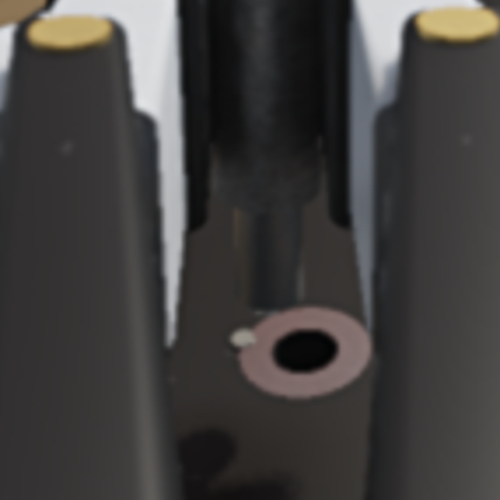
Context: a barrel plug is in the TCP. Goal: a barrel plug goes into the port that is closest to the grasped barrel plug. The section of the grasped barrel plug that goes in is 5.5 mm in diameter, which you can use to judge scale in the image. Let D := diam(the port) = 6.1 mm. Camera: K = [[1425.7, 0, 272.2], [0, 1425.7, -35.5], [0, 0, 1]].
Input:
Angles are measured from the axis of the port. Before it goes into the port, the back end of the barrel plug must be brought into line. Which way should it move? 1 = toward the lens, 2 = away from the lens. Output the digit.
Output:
1
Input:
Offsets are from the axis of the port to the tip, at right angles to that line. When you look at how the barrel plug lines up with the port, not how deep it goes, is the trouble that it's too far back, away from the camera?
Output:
No
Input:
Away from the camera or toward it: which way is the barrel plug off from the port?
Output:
toward
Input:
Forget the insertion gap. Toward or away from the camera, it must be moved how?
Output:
Away from the camera
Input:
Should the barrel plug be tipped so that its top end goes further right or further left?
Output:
left
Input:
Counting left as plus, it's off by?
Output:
2.5 mm
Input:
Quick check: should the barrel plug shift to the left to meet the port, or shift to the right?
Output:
It should shift to the right.
